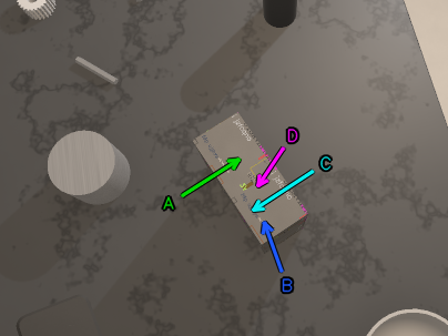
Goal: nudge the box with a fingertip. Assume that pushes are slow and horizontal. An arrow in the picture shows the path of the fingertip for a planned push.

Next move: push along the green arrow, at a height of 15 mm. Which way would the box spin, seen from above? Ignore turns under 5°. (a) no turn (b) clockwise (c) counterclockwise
b
